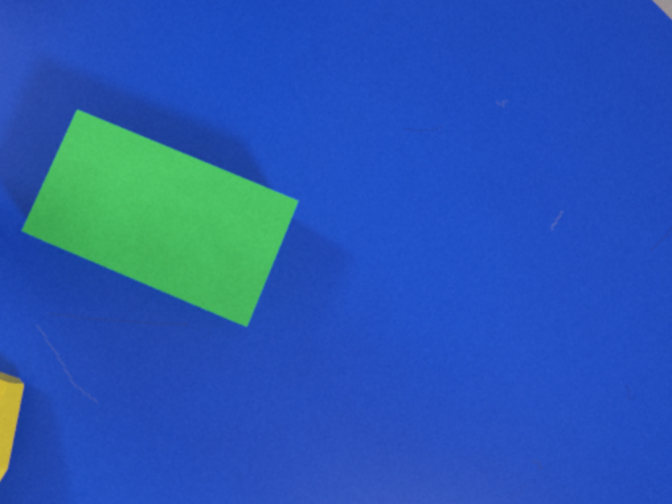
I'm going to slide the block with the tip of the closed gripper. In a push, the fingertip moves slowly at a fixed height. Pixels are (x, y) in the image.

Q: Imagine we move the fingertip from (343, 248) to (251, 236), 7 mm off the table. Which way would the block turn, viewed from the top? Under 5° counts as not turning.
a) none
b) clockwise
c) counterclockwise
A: a
